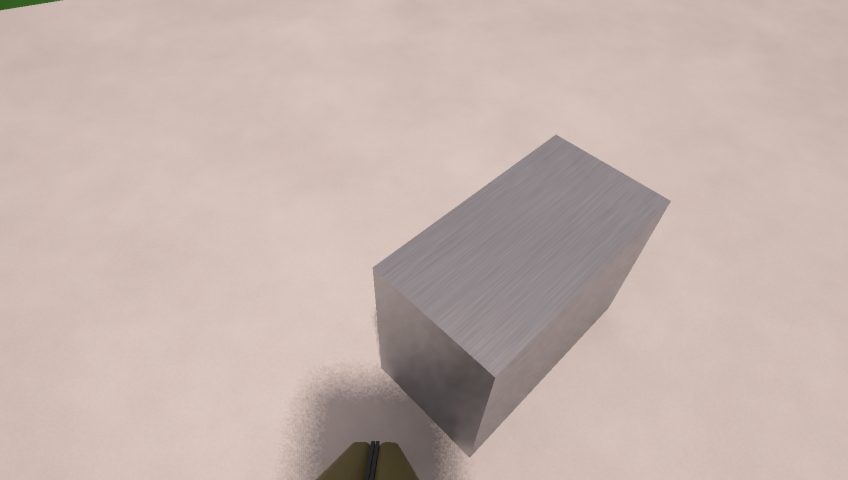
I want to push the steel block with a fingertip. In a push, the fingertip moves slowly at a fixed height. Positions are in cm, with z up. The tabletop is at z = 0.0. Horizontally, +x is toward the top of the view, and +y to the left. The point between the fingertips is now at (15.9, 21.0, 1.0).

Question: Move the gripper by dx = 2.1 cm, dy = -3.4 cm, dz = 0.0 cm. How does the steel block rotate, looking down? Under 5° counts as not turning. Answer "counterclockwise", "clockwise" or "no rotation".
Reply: counterclockwise

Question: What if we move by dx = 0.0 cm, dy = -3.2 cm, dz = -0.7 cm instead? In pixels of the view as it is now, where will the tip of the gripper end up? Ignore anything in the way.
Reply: (483, 472)
